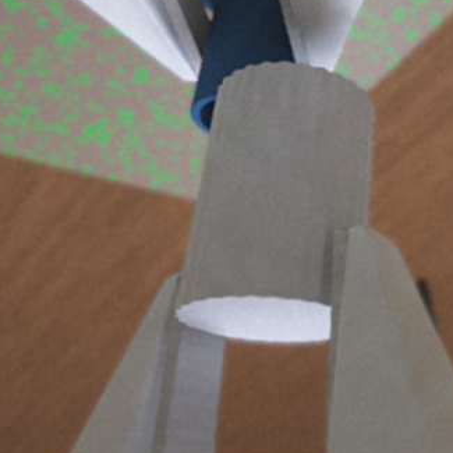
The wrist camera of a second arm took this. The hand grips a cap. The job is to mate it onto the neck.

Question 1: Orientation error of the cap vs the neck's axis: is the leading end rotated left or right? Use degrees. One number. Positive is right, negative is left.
0

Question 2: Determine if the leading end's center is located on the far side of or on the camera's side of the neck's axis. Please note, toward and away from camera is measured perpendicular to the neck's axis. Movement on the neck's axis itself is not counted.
camera's side

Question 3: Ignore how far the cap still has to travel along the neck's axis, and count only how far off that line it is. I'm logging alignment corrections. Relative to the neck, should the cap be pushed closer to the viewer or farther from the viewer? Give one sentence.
It should be pushed farther from the viewer.

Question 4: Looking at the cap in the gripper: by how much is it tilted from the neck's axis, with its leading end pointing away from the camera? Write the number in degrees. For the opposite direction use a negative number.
-3

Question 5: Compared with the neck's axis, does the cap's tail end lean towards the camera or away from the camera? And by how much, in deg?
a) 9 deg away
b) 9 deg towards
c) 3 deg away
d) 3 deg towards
c
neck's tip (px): [240, 121]
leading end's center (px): [297, 106]
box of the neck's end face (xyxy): [190, 92, 290, 146]
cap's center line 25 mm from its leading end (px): [275, 286]
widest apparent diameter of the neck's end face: 101 px
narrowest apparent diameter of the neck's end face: 51 px
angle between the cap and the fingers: 4 deg

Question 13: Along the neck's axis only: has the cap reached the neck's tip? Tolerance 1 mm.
yes
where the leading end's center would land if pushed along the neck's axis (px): [298, 102]
